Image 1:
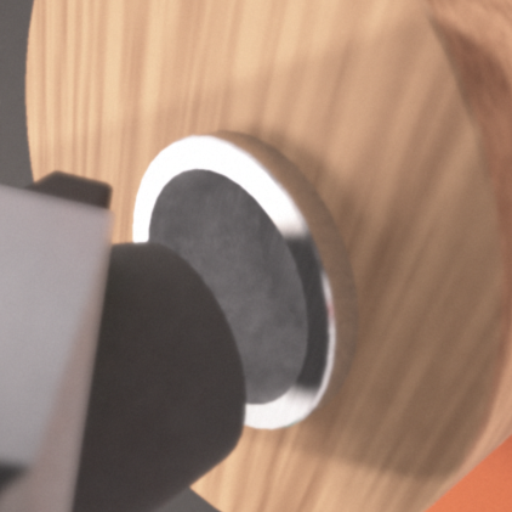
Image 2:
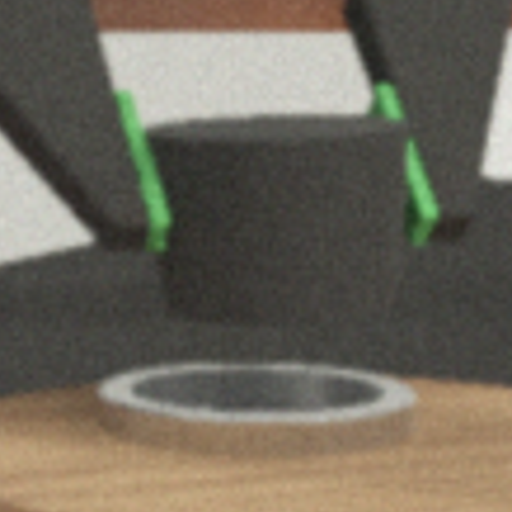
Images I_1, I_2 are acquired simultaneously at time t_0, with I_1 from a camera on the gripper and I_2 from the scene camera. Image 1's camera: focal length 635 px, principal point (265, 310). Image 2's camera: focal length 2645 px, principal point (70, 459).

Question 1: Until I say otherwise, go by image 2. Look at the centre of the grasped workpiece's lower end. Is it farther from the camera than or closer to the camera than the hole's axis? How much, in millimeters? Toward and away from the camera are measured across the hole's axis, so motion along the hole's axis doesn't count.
farther, 4.7 mm
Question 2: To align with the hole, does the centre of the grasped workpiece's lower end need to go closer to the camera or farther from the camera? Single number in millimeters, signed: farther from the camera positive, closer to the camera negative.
-4.7
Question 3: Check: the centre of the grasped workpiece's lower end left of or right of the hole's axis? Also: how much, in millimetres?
right, 2.5 mm
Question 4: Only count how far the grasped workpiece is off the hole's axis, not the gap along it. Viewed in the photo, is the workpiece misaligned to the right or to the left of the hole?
Right
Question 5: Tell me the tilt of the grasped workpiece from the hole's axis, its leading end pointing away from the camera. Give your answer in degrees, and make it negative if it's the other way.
1
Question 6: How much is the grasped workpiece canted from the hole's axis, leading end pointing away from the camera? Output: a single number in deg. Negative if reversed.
1
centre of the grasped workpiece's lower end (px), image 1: (166, 355)
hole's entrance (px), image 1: (217, 291)
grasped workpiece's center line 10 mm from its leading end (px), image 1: (96, 384)
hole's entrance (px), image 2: (256, 389)
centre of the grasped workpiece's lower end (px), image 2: (278, 306)
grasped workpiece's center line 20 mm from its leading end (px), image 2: (275, 149)
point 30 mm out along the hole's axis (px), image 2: (261, 151)
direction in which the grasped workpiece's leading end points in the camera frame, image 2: [0.03, 0.98, 0.21]
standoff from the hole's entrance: 9.9 mm
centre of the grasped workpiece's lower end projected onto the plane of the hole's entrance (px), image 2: (276, 383)
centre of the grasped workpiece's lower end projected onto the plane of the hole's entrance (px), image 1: (227, 329)
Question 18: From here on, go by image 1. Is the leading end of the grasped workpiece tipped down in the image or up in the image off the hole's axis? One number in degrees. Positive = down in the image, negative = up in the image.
1
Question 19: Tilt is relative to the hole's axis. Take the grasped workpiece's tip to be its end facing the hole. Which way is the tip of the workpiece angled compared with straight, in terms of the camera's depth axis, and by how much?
Away from the camera, 2°
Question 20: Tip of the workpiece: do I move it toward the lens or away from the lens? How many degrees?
Toward the lens, 2°
